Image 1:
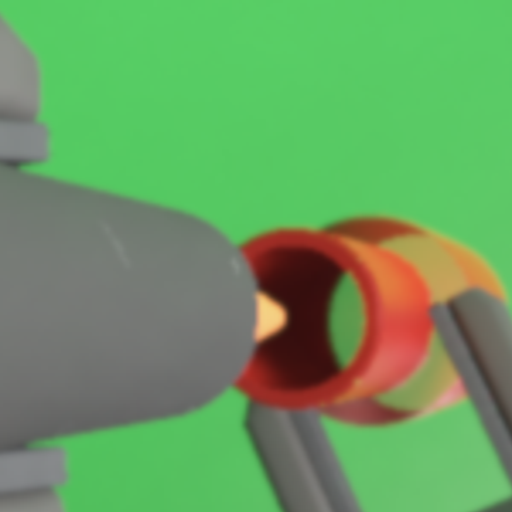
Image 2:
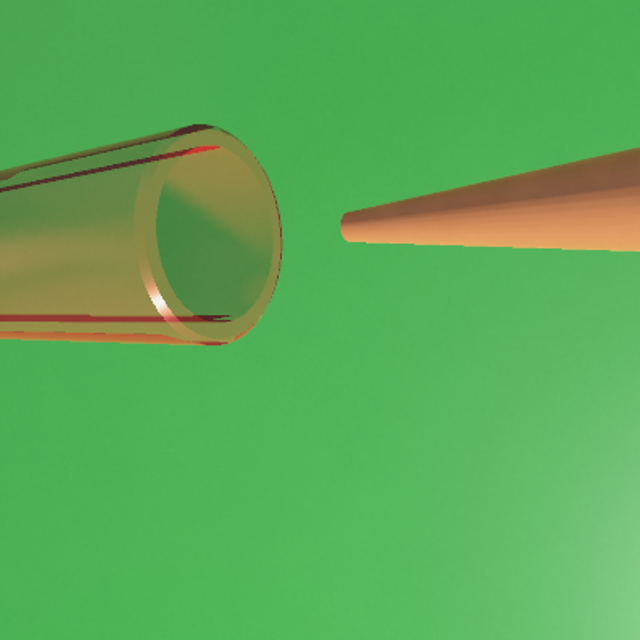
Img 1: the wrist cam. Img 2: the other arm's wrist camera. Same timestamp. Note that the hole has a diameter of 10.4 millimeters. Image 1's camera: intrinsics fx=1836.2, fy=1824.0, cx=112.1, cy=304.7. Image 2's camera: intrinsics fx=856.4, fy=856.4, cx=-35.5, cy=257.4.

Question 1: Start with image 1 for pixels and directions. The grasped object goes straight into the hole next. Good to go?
Yes. It's lined up and straight, so guide it straight in.
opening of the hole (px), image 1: (290, 318)
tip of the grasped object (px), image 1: (272, 317)
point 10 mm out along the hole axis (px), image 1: (261, 317)
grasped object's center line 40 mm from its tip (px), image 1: (95, 311)
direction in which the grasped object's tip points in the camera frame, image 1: [0.28, 0.01, 0.96]
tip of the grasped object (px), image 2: (348, 226)
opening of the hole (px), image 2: (218, 233)
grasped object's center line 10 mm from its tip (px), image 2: (576, 205)
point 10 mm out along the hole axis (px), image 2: (383, 217)
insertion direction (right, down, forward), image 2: [-0.57, 0.06, 0.82]
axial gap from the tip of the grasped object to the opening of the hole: 8.3 mm
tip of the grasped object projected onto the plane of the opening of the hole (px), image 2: (216, 239)
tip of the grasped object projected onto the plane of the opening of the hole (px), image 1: (295, 318)
